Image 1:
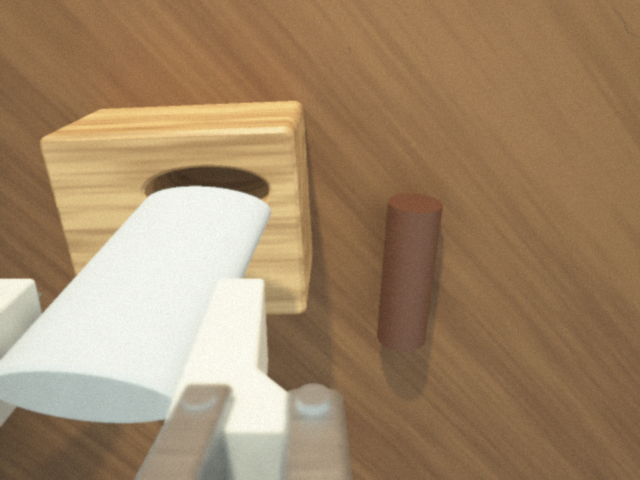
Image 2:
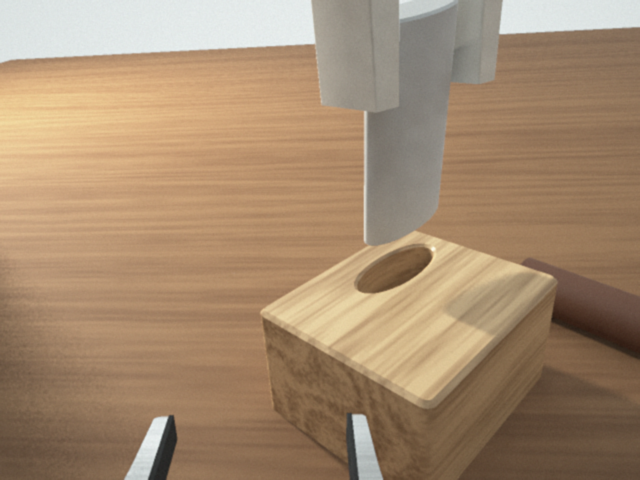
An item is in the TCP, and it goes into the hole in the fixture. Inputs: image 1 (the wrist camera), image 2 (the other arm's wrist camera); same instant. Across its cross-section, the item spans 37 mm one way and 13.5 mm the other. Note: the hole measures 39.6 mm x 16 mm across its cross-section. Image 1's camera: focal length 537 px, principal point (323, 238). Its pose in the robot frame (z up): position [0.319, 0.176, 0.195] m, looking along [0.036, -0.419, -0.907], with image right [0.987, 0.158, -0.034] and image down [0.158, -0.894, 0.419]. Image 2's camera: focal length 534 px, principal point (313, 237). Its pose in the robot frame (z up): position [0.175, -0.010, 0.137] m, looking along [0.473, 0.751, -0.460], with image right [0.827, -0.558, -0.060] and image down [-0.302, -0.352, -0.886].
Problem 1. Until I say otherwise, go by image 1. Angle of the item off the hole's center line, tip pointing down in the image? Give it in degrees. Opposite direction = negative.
-6
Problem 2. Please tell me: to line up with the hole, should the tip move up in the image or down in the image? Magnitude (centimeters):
Down, 0.13 cm
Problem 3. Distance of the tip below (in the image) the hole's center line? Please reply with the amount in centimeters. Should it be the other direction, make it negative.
-0.13
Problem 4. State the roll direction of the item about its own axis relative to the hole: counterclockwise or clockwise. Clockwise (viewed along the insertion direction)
Clockwise
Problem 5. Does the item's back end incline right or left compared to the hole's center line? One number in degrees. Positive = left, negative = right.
5
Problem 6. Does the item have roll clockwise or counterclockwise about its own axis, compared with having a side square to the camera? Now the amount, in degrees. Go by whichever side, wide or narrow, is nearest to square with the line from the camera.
Counterclockwise, 35°
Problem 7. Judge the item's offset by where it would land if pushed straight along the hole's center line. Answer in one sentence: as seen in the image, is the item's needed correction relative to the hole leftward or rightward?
Its needed correction is leftward.
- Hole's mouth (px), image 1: (206, 192)
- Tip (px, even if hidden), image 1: (207, 207)
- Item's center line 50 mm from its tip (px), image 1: (132, 320)
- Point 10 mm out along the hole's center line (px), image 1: (198, 204)
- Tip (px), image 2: (402, 222)
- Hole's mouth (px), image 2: (396, 266)
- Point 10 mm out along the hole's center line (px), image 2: (397, 241)
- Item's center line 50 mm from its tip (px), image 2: (410, 82)
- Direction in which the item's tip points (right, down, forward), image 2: [0.05, 0.81, 0.59]
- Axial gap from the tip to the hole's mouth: 1.54 cm
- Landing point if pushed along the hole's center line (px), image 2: (401, 260)
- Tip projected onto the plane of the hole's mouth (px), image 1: (219, 188)
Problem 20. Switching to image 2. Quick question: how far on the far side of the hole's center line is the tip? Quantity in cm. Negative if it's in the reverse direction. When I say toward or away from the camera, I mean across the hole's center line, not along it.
0.42
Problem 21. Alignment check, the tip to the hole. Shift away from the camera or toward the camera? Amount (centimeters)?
Toward, 0.42 cm
